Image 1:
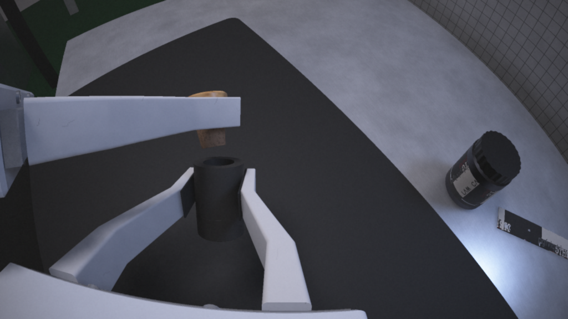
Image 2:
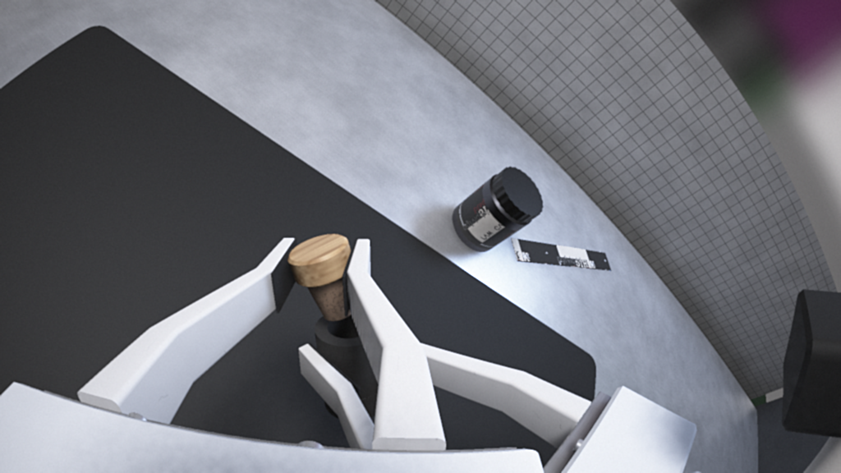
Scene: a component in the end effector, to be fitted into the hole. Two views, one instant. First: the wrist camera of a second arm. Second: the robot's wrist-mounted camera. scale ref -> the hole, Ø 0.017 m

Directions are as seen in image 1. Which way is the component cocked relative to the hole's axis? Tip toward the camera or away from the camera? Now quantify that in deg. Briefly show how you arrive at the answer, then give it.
If it were straight, the component would be seen about 80° from end-on
It's seen about 90° from end-on
Its rear end leans 90 - 80 = 10° away from the camera, so its tip points toward the camera
Answer: toward, 10°
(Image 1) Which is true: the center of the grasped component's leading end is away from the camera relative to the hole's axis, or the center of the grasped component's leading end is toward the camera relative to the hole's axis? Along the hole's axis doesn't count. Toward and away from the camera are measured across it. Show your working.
Image 1: tip at (213, 146), hole at (218, 161)
Image 2: tip at (339, 311), hole at (348, 326)
Let g be the gap along the axis, d the offset away from image 1's camera, and s the offset to the right in image 1
s ≈ -2.6 mm
In image 1 it looks 8.1 mm out along the axis: 0.97 g + 0.23 d = 8.1
In image 2 it looks -3.1 mm across the axis (right is positive): -0.76 d + 0.65 s = -3.1
Solving: g = 7.9 mm, d = 1.9 mm
Answer: away
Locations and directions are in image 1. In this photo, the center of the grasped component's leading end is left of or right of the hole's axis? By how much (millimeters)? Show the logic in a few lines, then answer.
Tip at (213, 146), hole at (218, 161)
Gap along the axis ≈ 7.9 mm
Pushed straight in, it lands at (213, 161)
Its miss has a component of 4.8 px left
Scale that way ≈ 1.85 px/mm
Offset = 4.8 / 1.85 = 2.6 mm
Answer: left, 2.6 mm
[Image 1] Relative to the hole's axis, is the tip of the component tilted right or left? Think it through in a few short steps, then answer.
Tip at (213, 146)
20 mm back along its center line: (207, 110)
If it were straight, that would be at (213, 109)
The difference has a component of 5.8 px left
At about 1.87 px/mm, that's 5.8 / 1.87 = 3.1 mm
Its rear end leans asin(3.1 / 20) = 9° that way, so its tip points right
Answer: right
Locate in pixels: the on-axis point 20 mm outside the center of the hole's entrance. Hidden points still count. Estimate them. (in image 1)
(218, 124)
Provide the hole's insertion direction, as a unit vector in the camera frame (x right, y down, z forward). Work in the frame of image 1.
[-0.03, 0.98, 0.21]
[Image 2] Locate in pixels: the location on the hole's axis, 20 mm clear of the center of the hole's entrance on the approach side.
(345, 282)
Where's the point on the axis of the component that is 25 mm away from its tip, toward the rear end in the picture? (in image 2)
(319, 254)
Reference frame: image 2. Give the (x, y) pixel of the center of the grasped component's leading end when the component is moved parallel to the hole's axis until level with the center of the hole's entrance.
(340, 327)
